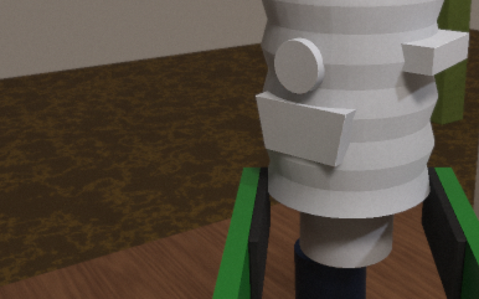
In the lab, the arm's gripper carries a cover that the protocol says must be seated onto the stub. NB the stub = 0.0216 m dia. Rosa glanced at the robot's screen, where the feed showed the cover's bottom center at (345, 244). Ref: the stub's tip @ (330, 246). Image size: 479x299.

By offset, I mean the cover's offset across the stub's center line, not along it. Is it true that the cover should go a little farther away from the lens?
Yes

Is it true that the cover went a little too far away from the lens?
No

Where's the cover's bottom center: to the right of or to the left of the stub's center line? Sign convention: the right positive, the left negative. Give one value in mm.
4.5

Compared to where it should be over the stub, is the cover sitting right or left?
right

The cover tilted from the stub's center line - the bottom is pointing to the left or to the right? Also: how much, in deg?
1 degree left

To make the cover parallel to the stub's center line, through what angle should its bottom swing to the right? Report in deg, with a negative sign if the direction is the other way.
1

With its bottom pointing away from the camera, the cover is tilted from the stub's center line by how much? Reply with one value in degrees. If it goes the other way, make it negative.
1

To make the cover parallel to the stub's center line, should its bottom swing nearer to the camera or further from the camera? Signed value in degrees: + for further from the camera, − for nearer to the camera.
-1
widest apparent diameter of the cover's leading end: 92 px
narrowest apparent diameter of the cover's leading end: 46 px
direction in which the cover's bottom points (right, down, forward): [0.00, 0.93, 0.37]
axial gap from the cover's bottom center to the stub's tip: 2.9 mm
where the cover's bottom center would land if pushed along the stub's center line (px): (345, 252)
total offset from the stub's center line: 6.0 mm
